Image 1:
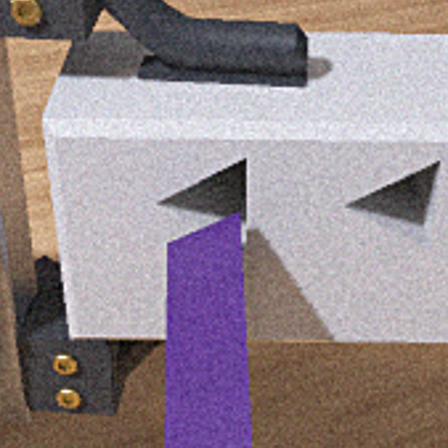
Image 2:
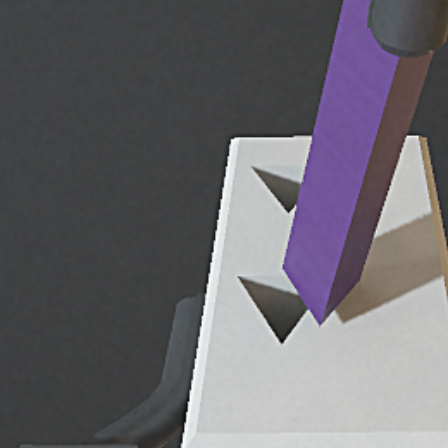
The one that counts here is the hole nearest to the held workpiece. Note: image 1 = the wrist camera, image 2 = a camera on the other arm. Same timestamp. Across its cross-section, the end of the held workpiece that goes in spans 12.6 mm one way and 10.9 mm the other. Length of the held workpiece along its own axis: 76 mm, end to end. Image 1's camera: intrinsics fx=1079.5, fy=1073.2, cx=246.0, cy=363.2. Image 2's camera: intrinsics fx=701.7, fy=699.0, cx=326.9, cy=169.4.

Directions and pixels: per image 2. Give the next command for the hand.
Tilt the held workpiece's back end 12.0° left and 3.1° to the near side, pivoting on its tip. Move the held workpiece 6 mm left. Then guide it straight in.
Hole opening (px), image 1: (215, 204)
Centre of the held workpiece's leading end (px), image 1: (215, 242)
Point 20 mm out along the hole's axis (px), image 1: (208, 279)
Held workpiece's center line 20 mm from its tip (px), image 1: (218, 342)
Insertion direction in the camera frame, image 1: [0.03, -0.63, 0.78]
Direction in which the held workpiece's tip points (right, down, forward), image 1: [-0.04, -0.77, 0.63]
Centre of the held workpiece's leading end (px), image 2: (320, 290)
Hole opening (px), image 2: (284, 297)
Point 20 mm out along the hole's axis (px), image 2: (277, 203)
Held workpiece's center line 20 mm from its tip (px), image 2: (349, 190)
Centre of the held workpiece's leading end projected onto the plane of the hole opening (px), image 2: (320, 297)
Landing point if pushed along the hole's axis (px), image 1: (215, 236)

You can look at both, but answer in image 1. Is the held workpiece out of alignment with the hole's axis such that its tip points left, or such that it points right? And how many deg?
Left, 4.8°
